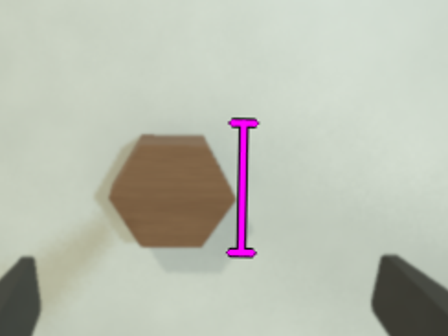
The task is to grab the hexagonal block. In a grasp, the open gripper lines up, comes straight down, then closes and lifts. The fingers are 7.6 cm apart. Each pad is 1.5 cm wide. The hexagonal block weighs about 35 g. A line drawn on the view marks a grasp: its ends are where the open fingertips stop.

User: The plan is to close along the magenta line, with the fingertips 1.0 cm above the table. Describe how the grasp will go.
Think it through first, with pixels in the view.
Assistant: Open fingertips: (243, 123) and (241, 252)
Way in: clear.
The fingers overlap it by 1.0 cm from their tips.
They only catch its edge, so the first finger pushes it aside.
Answer: A finger catches its edge, and pushes it aside.
